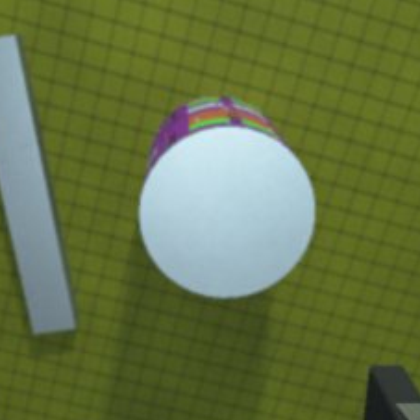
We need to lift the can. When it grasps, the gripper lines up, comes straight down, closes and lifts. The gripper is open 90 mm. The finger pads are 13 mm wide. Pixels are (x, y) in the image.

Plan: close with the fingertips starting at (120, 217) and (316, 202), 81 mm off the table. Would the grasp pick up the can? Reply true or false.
true
